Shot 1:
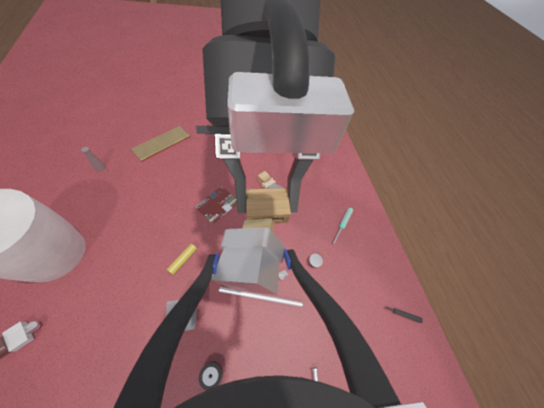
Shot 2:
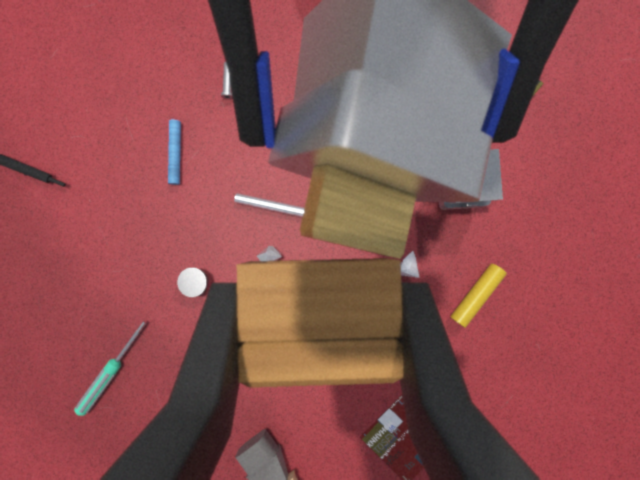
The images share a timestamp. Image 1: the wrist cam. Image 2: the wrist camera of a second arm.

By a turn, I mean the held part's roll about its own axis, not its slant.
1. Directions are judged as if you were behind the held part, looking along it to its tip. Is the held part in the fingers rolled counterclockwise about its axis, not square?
yes

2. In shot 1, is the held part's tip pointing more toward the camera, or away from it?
away
